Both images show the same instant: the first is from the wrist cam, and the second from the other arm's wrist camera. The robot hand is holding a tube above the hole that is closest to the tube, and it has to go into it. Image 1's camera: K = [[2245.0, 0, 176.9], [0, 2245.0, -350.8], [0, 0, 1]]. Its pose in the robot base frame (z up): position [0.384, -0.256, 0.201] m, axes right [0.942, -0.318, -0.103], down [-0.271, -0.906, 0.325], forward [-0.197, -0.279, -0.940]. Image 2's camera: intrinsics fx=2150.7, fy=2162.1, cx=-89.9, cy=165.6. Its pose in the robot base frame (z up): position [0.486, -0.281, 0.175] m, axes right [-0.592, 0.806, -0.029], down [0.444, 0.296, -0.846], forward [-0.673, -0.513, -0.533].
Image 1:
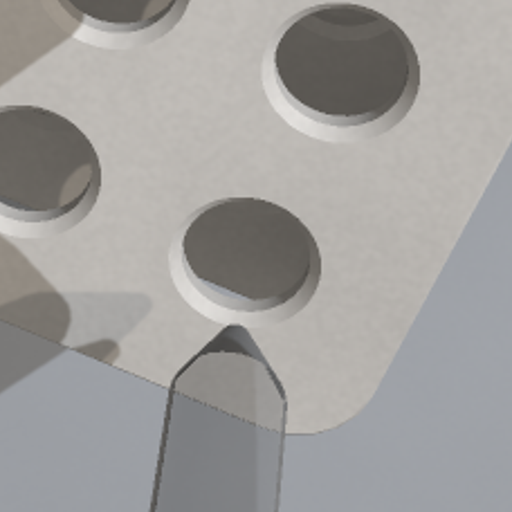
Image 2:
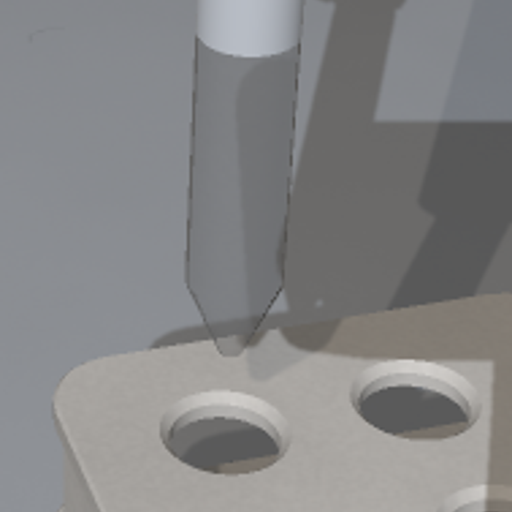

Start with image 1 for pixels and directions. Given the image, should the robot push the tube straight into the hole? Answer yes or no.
Yes. It's lined up and straight, so push it straight in.
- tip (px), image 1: (235, 336)
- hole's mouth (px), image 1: (244, 263)
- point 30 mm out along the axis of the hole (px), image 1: (213, 509)
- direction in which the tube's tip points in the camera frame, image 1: [0.10, -0.33, 0.94]
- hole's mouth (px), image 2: (225, 431)
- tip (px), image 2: (230, 350)
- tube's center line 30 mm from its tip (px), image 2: (245, 75)
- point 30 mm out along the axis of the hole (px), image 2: (241, 171)
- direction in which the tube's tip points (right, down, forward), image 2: [0.03, 0.85, 0.53]
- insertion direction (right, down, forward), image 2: [0.03, 0.85, 0.53]
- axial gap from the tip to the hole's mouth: 10 mm
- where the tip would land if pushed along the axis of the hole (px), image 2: (225, 431)
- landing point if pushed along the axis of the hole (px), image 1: (244, 263)

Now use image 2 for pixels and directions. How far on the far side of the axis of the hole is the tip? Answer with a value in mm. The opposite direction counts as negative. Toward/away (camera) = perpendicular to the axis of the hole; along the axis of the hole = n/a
0
